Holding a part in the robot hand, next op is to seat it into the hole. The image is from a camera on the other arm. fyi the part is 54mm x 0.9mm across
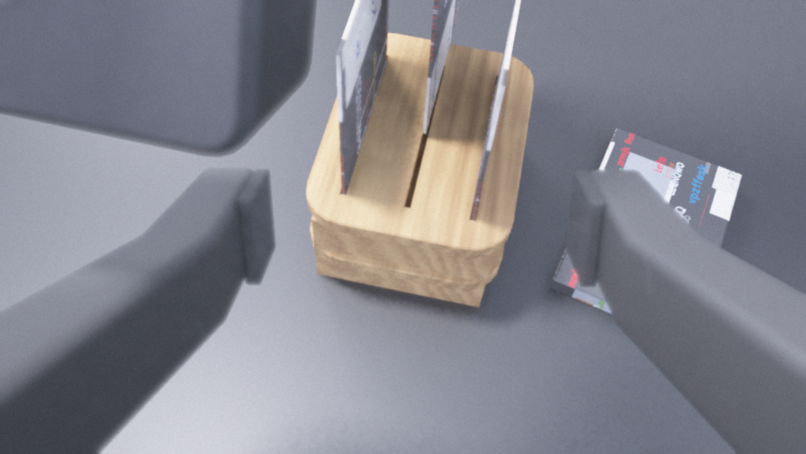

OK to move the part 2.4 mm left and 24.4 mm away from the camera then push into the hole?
No. That move goes the wrong way. Shift the part 2.4 mm left and 24.4 mm toward the camera. Then push it straight in.
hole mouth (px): x=426, y=131
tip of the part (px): x=441, y=69
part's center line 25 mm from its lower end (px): x=448, y=3
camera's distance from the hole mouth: 22.0 cm
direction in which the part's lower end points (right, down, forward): [-0.04, 0.57, 0.82]
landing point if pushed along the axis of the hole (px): x=441, y=72
